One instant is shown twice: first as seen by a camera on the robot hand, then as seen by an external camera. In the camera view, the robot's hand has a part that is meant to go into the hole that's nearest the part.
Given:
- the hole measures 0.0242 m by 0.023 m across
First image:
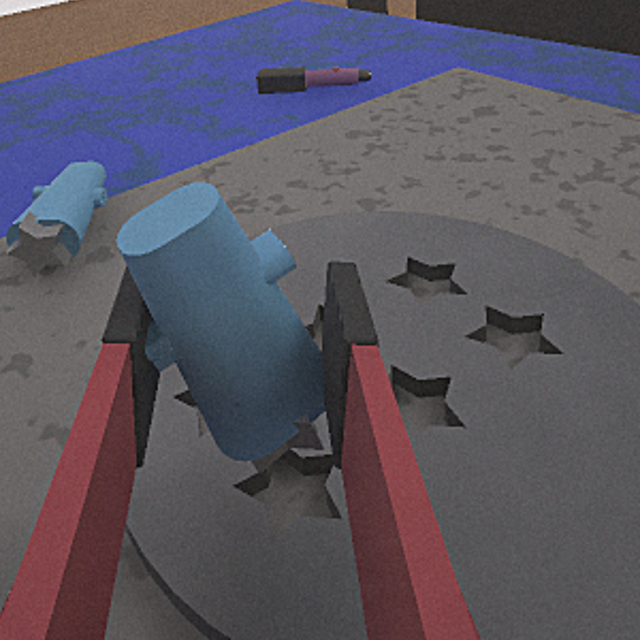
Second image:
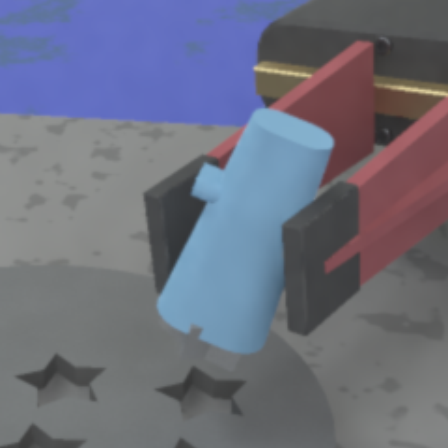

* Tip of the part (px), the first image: (284, 421)
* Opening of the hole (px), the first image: (291, 485)
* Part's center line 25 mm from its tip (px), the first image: (240, 345)
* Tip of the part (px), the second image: (202, 343)
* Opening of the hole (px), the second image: (204, 393)
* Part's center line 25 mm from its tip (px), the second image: (238, 257)
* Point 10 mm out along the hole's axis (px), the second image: (206, 360)
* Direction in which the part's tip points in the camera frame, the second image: [-0.26, 0.72, 0.64]
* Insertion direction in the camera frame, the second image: [0.01, 0.79, 0.61]
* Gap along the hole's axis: 16.2 mm
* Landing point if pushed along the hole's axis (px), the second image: (198, 398)
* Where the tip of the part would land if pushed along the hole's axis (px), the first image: (290, 475)
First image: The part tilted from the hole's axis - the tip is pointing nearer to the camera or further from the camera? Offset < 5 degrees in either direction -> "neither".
Further
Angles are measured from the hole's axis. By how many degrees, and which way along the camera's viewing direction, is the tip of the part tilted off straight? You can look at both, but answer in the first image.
7° away from the camera
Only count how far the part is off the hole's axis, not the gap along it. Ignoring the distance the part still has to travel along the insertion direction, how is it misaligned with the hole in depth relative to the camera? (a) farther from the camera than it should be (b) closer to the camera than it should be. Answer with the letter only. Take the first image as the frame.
a
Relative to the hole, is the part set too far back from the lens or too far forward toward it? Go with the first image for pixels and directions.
Too far back from the lens, 2.3 mm.
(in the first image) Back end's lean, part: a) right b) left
b
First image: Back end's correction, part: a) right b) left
a
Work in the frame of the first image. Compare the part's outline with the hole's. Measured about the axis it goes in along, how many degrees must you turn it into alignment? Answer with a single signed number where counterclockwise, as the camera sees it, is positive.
+8 degrees
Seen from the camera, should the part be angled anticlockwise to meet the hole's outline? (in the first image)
Yes
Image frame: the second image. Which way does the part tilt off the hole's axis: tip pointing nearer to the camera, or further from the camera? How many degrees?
2 degrees further
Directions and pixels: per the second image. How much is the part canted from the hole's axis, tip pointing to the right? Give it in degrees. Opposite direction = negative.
-16
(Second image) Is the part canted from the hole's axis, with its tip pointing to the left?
Yes
